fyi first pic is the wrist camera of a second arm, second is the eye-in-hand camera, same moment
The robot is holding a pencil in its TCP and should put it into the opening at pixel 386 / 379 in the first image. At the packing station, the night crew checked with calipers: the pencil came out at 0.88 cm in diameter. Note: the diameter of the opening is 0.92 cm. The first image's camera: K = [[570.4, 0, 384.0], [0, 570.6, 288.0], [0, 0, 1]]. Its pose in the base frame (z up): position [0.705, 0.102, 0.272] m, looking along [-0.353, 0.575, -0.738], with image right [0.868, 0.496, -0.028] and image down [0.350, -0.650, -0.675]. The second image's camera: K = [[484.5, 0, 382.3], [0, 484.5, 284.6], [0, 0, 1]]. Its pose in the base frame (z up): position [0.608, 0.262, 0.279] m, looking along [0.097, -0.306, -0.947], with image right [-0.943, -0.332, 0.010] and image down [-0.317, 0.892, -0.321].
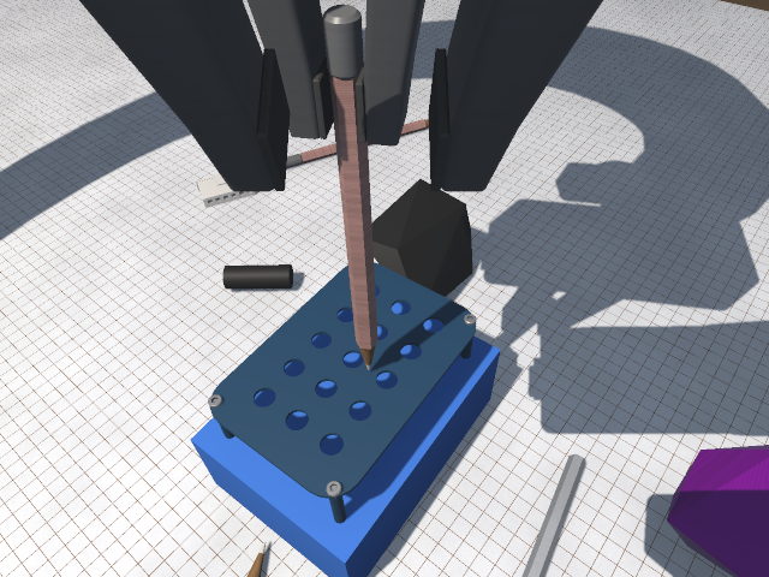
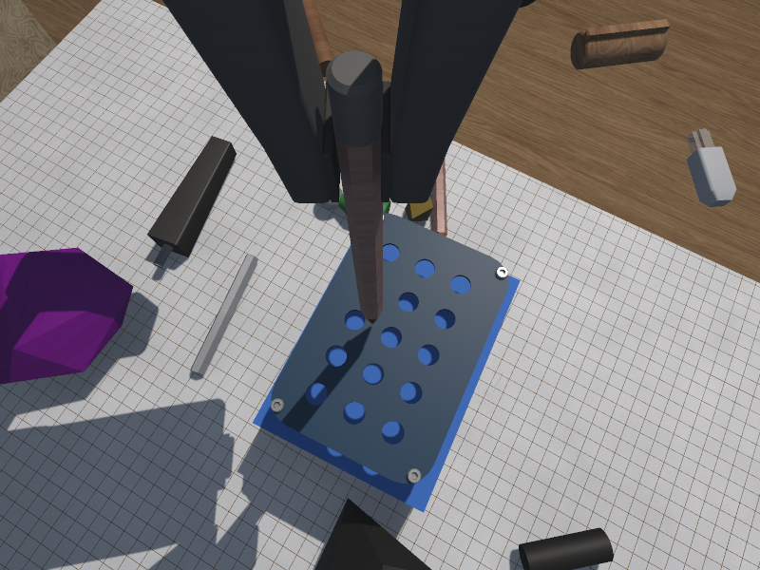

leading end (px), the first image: (369, 369)
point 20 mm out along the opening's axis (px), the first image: (385, 350)
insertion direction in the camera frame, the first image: [0.03, 0.67, 0.74]
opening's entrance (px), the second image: (354, 319)
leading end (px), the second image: (372, 323)
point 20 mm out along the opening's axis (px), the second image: (352, 307)
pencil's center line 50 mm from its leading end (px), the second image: (369, 284)
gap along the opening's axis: 2.1 mm
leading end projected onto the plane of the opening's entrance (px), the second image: (372, 324)
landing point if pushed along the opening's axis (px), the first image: (369, 372)
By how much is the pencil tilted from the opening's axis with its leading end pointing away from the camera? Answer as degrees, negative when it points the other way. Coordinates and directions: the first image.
1
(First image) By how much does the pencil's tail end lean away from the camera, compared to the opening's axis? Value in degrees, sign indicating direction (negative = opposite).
-1
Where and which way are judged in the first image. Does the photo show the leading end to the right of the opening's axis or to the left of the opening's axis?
left
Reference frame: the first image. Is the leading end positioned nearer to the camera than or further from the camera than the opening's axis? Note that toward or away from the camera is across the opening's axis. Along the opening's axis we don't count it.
further
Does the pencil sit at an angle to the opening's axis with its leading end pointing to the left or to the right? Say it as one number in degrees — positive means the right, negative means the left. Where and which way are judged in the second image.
1
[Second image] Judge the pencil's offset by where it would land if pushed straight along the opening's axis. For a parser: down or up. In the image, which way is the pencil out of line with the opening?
down
